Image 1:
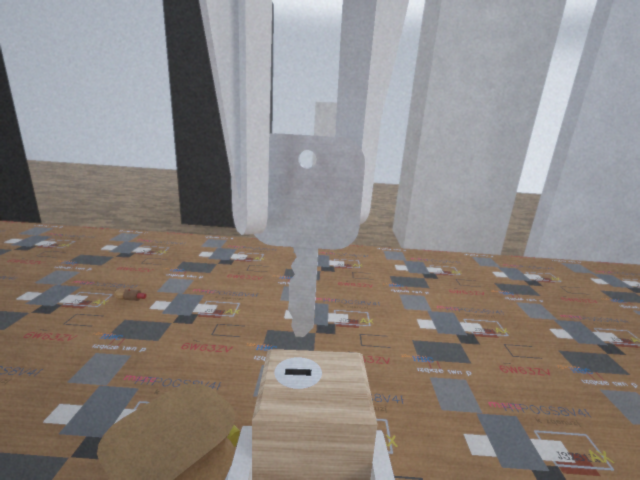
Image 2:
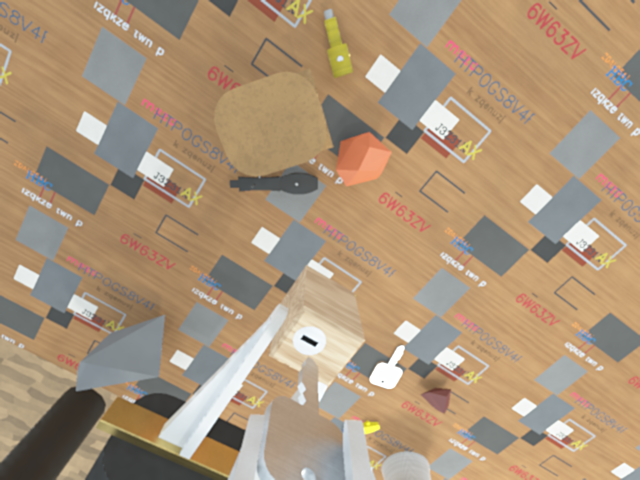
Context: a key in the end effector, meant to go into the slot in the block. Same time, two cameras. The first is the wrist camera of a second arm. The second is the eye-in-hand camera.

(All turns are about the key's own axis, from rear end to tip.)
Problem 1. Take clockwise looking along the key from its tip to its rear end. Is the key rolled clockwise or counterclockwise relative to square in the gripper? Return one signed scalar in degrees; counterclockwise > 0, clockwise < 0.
31

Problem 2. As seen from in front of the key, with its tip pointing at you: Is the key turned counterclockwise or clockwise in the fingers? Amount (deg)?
31° counterclockwise

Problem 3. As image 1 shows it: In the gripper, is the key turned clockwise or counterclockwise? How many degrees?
31° clockwise

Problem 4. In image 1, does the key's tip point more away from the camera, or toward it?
Away
